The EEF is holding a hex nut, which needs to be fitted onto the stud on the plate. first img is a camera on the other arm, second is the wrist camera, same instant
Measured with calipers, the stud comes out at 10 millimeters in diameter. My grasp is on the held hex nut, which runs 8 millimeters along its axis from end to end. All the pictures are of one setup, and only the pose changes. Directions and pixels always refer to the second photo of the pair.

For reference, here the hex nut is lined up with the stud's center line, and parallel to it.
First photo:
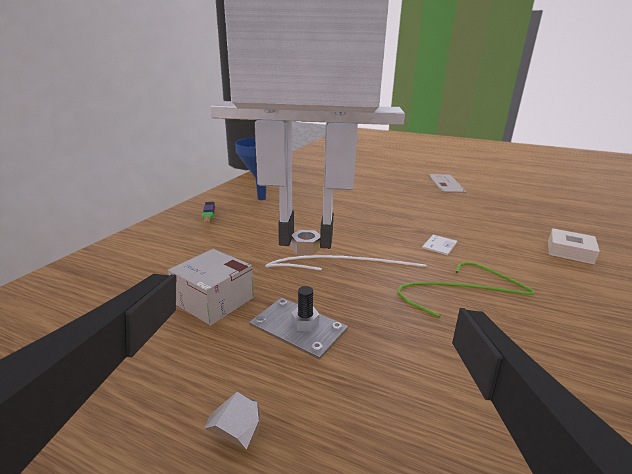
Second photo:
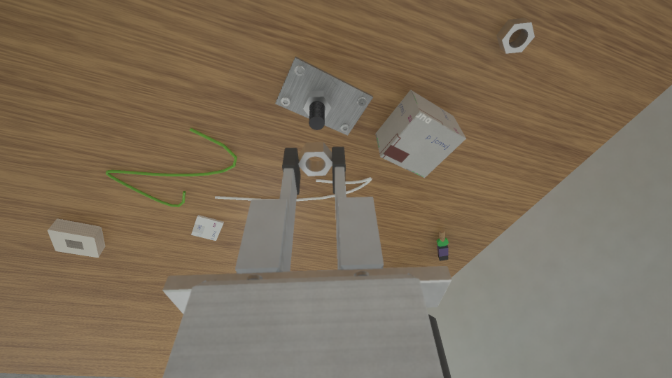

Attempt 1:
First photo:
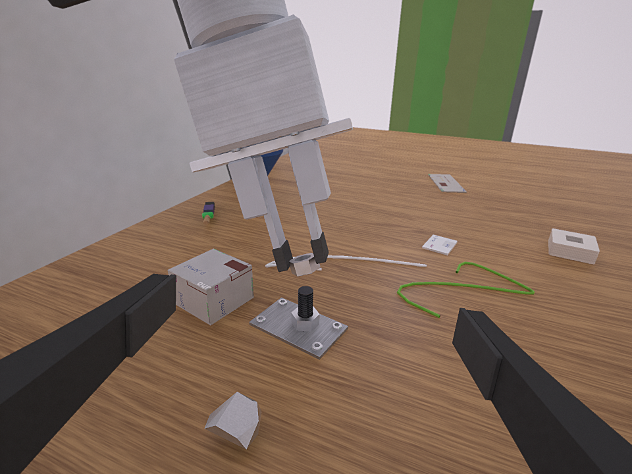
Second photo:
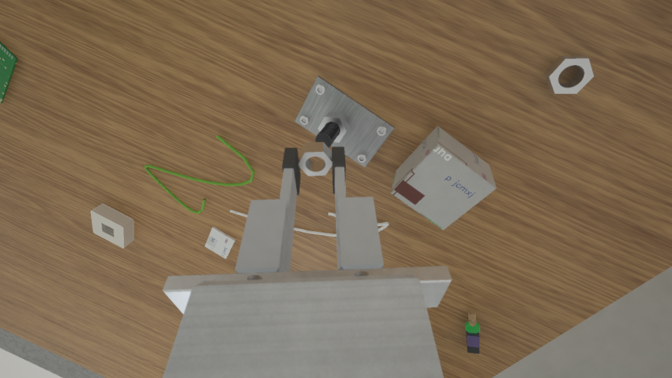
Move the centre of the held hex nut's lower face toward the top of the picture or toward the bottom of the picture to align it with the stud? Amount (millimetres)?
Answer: up, 2 mm

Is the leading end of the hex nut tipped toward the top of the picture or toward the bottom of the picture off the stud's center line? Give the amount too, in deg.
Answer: up, 12°
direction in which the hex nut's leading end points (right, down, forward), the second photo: [-0.04, -0.70, 0.71]

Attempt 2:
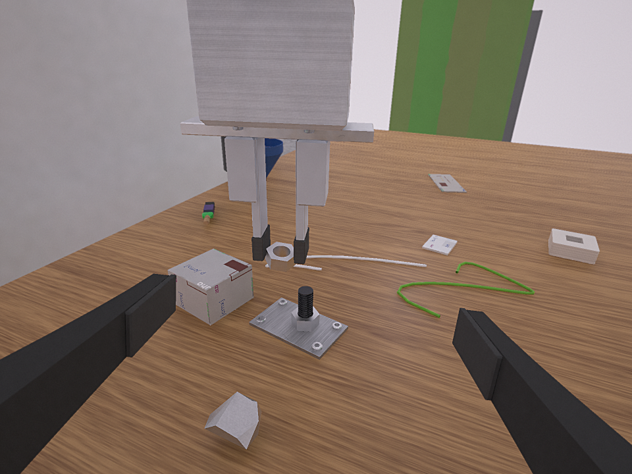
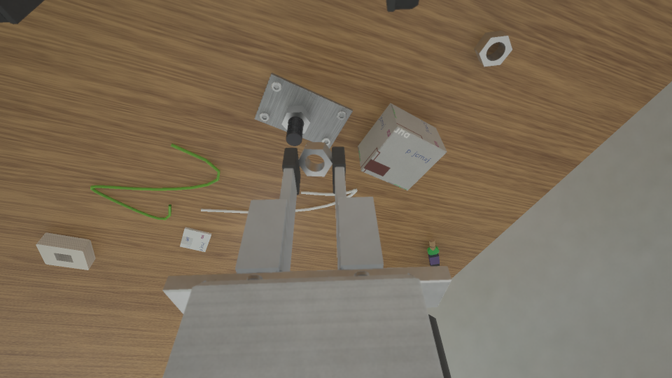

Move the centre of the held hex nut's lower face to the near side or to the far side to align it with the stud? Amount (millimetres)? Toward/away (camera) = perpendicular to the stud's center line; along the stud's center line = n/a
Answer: far side, 7 mm

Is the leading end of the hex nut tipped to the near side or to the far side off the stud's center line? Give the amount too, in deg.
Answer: far side, 9°
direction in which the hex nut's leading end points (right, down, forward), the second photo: [0.09, -0.57, 0.82]
